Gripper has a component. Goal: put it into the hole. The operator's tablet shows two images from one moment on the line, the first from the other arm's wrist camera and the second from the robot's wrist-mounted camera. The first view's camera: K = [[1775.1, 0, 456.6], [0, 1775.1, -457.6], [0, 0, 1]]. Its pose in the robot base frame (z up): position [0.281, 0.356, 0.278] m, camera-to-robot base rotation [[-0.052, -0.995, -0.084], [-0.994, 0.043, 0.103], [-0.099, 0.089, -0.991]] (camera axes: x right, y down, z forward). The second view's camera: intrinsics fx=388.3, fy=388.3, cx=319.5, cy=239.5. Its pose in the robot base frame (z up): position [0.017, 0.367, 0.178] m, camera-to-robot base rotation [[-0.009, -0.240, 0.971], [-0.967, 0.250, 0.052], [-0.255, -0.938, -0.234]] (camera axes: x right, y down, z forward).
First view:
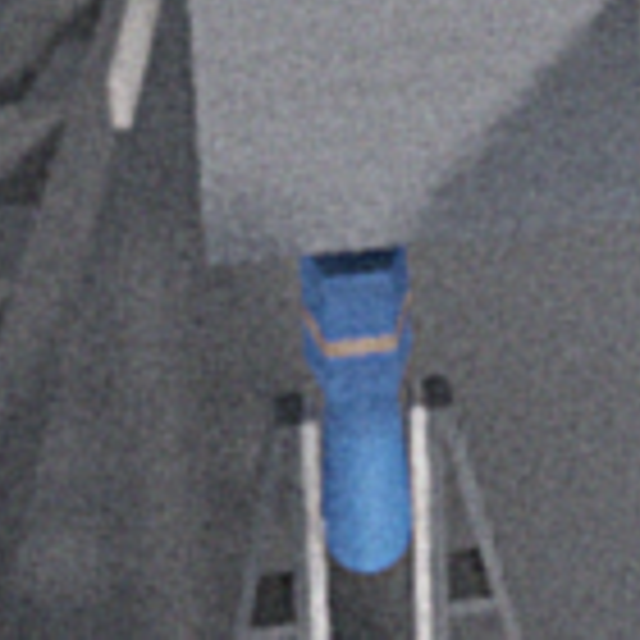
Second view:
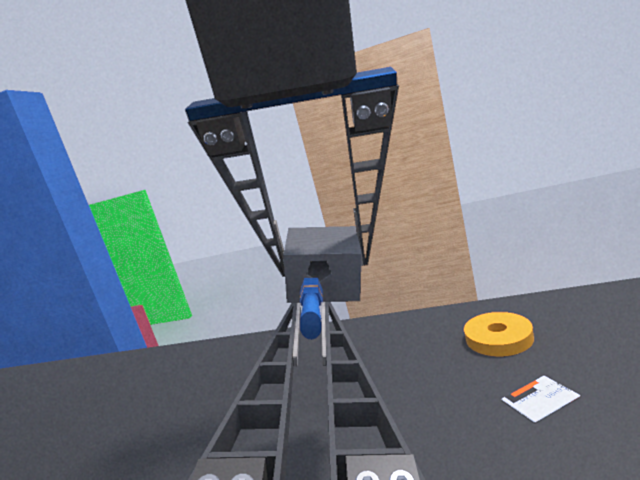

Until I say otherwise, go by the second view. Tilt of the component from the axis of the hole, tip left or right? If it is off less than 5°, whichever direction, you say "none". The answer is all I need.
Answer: none

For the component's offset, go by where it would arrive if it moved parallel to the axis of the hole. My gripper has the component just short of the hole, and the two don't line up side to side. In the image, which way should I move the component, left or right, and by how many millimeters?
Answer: Right, 3.8 mm

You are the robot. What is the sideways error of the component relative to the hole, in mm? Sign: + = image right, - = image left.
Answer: -3.8 mm

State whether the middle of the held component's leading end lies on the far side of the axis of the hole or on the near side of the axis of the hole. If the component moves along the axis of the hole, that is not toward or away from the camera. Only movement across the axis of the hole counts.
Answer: far side
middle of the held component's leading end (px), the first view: (353, 245)
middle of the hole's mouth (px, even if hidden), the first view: (394, 182)
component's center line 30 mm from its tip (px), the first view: (365, 495)
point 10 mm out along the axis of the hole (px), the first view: (397, 273)
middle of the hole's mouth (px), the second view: (319, 270)
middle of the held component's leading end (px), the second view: (311, 285)
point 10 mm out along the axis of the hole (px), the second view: (319, 280)
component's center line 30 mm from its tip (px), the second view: (310, 322)
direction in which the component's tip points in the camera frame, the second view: [-0.01, -0.42, 0.91]
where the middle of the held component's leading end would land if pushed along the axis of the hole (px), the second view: (311, 276)
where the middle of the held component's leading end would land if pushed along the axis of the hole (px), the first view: (350, 165)

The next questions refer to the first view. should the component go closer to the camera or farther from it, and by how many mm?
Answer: closer to the camera, 3.1 mm

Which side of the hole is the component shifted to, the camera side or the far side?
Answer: The far side, 3.1 mm.
